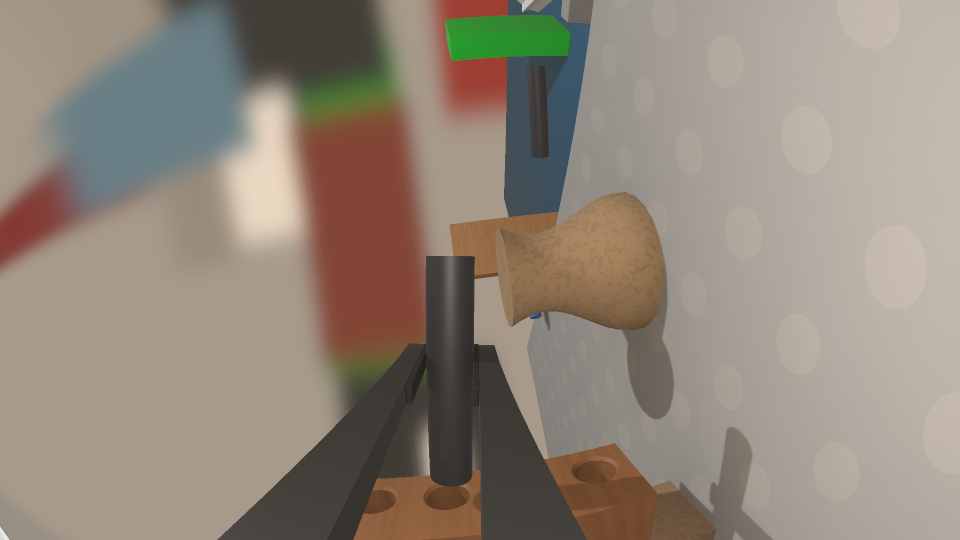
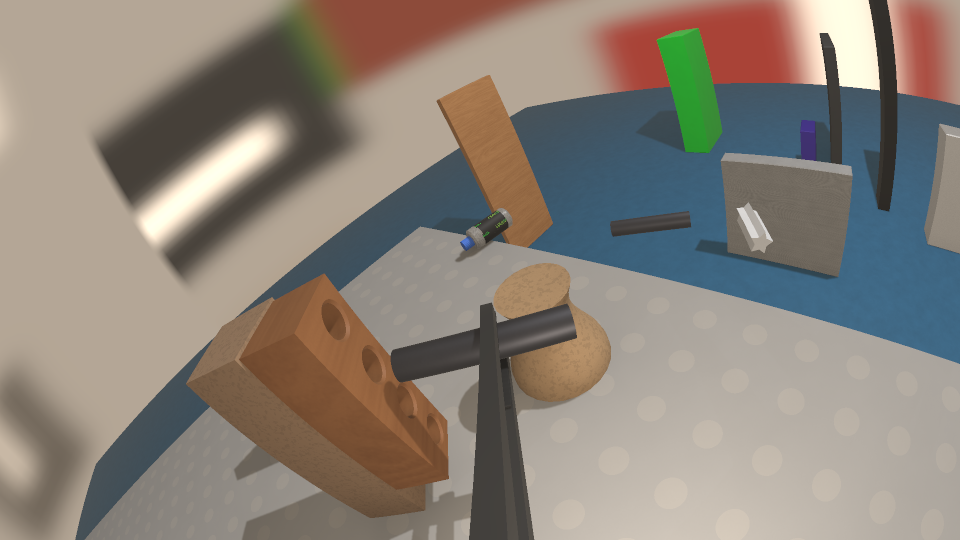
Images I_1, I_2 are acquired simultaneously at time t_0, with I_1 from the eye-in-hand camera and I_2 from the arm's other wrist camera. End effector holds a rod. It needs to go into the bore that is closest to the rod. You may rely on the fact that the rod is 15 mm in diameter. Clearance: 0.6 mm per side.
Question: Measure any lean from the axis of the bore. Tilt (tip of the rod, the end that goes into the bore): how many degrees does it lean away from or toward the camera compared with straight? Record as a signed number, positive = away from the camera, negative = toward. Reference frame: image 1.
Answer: 2°
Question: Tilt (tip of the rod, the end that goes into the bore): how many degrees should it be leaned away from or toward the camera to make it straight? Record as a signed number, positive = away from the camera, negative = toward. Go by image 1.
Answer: -2°
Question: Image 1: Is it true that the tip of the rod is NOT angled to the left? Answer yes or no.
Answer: no
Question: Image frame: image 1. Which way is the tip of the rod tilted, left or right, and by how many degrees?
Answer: Left, 8 degrees
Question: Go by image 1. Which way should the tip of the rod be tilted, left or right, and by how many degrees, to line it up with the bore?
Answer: Right, 8 degrees
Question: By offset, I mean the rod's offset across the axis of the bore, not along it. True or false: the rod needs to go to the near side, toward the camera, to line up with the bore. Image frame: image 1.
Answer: False
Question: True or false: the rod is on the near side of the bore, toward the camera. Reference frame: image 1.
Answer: True
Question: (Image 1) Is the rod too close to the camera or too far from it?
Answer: Too close
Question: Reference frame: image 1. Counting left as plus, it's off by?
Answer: -2.6 mm
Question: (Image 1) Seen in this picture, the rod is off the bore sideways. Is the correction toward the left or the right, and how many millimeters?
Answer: Toward the left, 2.6 mm
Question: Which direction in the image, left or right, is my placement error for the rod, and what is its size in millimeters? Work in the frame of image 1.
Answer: Right, 2.6 mm
